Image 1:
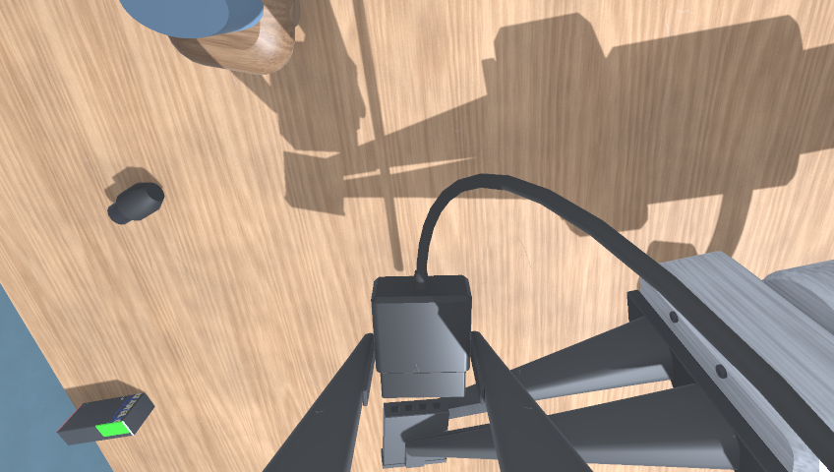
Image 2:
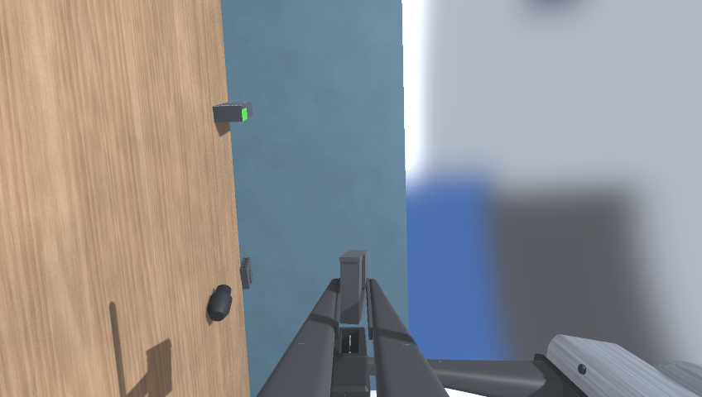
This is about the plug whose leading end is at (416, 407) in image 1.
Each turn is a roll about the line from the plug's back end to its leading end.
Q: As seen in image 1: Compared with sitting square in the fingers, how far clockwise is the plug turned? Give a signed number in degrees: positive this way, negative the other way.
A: -8.5
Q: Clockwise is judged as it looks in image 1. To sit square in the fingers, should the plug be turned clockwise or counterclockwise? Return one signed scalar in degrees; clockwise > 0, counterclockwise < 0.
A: +8.5
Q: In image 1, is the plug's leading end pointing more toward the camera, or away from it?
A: Toward
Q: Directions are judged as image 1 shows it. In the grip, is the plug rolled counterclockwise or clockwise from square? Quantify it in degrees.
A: 8.5 degrees counterclockwise
